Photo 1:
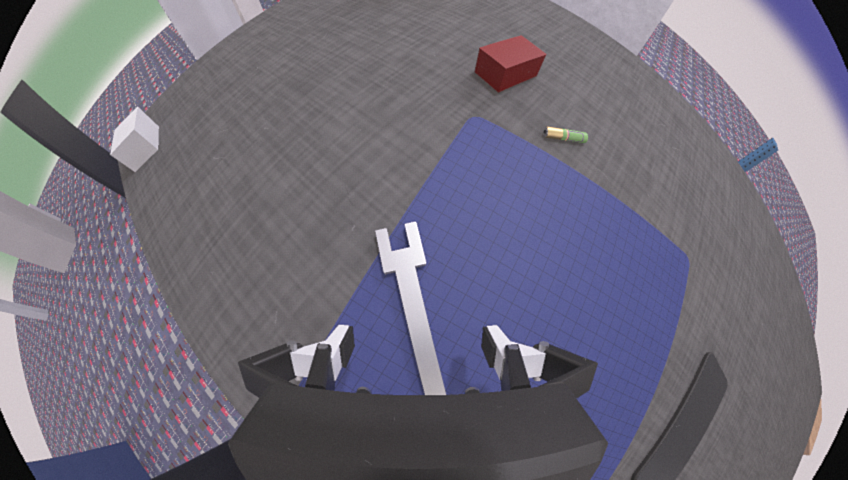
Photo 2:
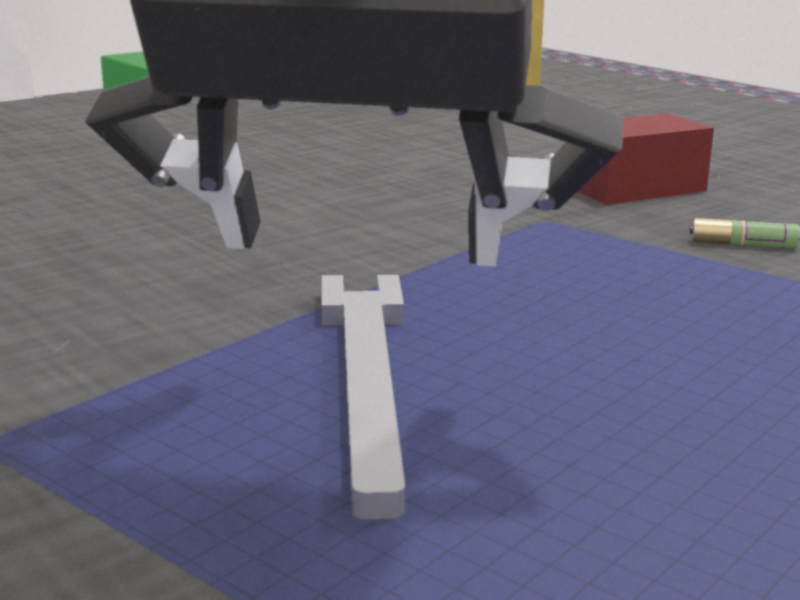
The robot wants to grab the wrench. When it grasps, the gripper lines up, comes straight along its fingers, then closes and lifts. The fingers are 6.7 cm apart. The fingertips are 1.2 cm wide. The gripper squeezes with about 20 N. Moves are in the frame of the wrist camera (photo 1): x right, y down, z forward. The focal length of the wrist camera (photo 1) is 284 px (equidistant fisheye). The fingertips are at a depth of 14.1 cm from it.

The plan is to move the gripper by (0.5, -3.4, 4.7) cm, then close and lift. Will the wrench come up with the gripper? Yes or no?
No
